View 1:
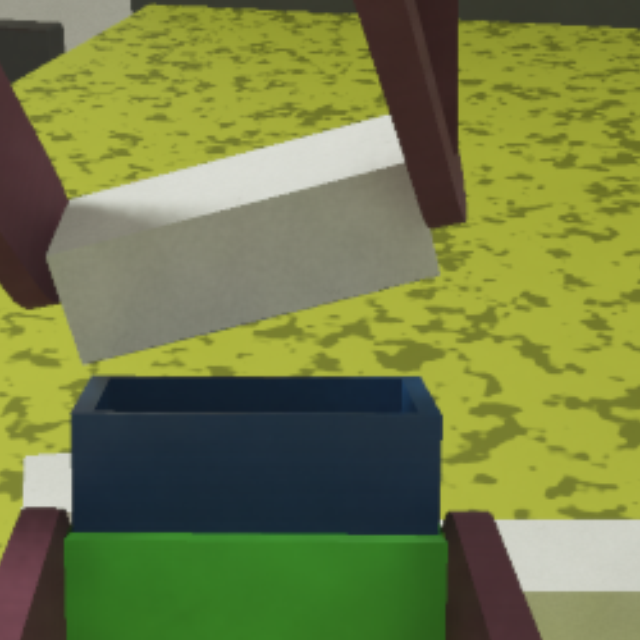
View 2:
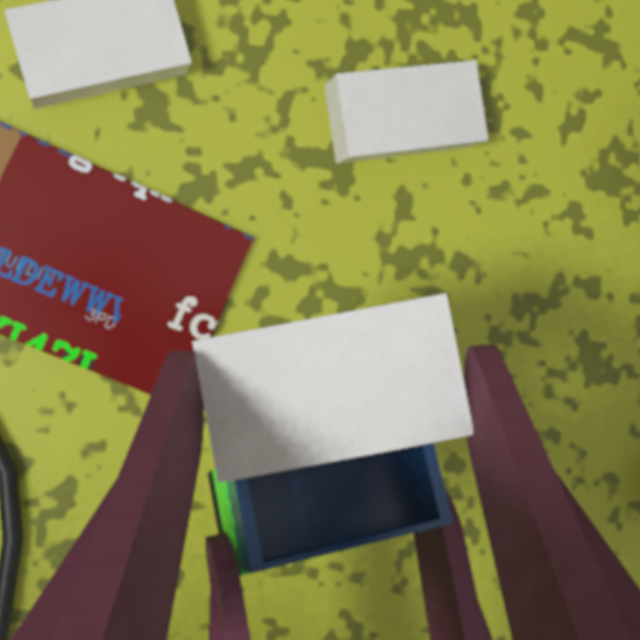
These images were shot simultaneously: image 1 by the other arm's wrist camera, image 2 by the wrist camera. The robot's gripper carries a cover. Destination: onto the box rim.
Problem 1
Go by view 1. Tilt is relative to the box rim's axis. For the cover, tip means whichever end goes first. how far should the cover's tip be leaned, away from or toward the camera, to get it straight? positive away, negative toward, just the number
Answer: -11°
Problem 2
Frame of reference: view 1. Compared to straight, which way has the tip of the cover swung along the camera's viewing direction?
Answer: Away from the camera
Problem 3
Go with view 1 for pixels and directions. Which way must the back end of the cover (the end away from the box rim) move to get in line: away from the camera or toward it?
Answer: Away from the camera
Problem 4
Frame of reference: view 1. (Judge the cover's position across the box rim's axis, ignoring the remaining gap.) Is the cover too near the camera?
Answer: No
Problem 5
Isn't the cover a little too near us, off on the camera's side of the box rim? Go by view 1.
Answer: No
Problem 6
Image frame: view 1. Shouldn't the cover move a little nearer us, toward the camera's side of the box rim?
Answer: Yes
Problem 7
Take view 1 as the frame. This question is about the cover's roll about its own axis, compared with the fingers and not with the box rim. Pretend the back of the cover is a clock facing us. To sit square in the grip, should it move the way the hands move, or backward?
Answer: It should move the way the hands move, 9°.
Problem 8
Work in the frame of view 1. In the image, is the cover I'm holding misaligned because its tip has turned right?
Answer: Yes
